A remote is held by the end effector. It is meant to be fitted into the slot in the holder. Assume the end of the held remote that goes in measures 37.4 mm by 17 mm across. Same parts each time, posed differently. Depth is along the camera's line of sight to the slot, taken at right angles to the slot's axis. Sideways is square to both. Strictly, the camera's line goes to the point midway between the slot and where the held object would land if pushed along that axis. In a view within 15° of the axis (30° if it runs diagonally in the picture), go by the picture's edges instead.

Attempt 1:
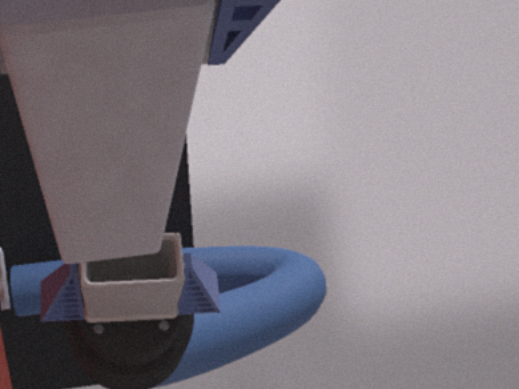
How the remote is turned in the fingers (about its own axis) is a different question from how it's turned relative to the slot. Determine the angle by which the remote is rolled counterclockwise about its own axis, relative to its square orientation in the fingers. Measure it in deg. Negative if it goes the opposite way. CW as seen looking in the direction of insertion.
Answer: 5
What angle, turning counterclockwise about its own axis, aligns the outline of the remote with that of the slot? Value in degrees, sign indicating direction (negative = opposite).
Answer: -5
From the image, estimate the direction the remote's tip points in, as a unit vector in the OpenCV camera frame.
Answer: [0.00, 0.31, 0.95]

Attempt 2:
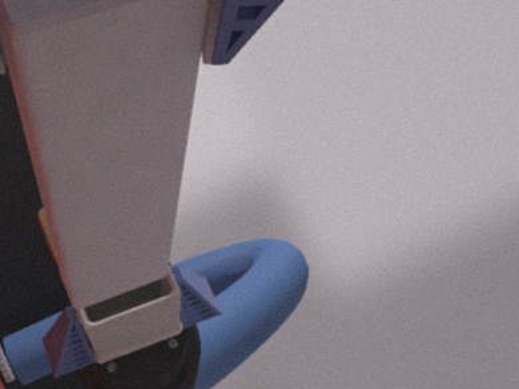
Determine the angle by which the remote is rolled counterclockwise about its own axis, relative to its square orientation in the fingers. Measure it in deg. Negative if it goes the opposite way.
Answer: 19
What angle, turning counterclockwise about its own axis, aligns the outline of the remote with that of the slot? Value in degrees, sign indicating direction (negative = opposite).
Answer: -2
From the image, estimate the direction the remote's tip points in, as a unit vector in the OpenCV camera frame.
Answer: [0.02, 0.43, 0.90]

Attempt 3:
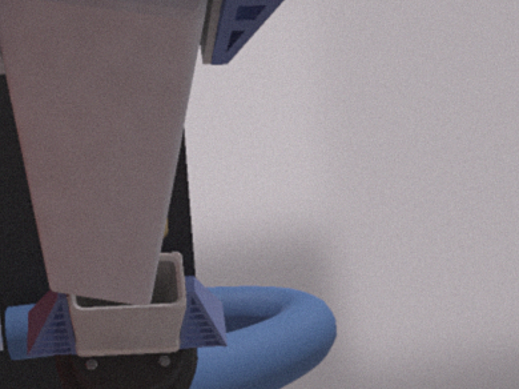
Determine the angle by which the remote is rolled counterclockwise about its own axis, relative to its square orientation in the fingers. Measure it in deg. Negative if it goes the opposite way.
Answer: -12
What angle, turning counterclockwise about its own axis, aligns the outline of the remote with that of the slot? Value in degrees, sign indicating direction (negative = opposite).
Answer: 12
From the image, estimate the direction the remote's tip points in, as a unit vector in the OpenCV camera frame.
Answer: [-0.02, 0.44, 0.90]

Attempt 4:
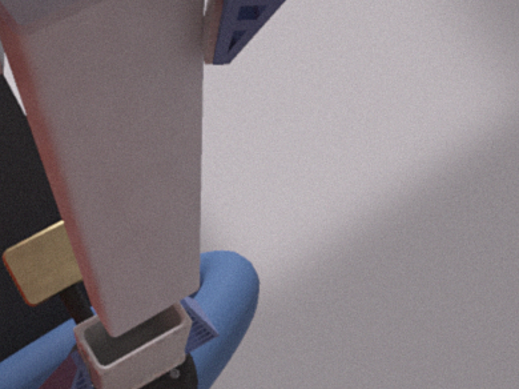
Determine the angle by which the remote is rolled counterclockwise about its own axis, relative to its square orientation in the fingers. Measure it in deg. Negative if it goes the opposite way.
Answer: 27
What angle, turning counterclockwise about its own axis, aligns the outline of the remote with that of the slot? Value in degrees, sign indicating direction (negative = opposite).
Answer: 0
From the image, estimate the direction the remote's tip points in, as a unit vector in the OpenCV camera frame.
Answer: [0.11, 0.50, 0.86]

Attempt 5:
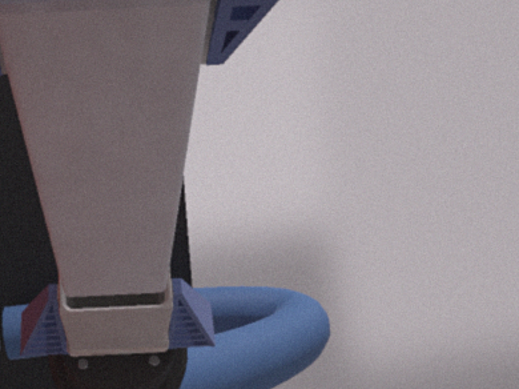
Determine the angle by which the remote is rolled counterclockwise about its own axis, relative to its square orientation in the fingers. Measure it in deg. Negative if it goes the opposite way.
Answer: 0
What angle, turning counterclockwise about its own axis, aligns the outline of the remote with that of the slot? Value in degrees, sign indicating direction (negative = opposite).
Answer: 0
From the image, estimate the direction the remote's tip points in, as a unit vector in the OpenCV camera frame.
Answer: [0.02, 0.43, 0.90]

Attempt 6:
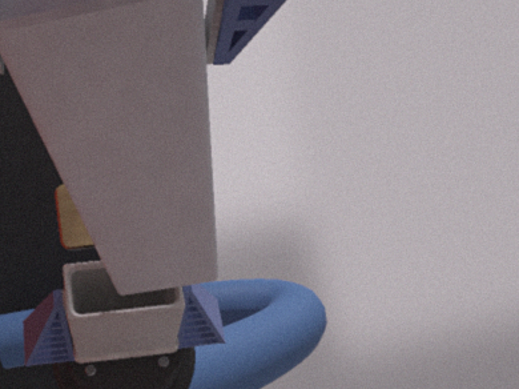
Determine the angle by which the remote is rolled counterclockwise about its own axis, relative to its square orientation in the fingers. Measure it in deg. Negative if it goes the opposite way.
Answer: 3
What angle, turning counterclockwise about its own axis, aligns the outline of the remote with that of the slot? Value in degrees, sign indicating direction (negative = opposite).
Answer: 1
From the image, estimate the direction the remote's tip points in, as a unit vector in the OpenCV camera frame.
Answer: [0.17, 0.41, 0.90]

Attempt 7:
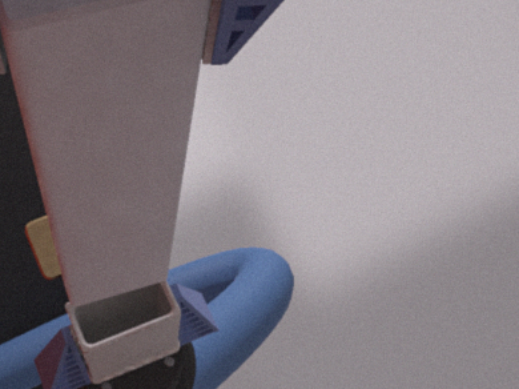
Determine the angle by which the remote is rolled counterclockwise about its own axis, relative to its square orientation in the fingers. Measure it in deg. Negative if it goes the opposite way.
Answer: 15
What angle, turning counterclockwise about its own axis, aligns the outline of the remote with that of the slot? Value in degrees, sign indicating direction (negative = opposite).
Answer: 4
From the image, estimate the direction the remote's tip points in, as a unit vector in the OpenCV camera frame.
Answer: [0.02, 0.43, 0.90]

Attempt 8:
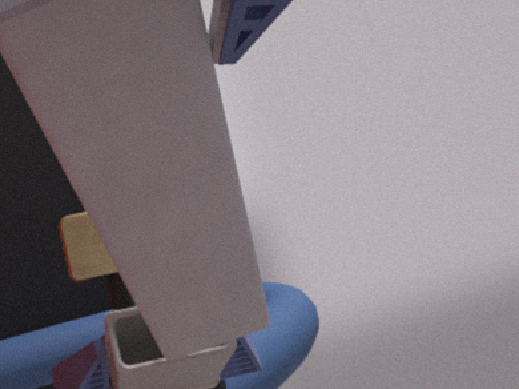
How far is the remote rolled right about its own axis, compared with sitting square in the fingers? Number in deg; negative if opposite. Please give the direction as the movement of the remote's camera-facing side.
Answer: 9
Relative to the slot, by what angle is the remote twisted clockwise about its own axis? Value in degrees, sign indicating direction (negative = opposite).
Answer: -1
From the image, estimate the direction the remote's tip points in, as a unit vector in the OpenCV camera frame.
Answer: [0.30, 0.58, 0.75]
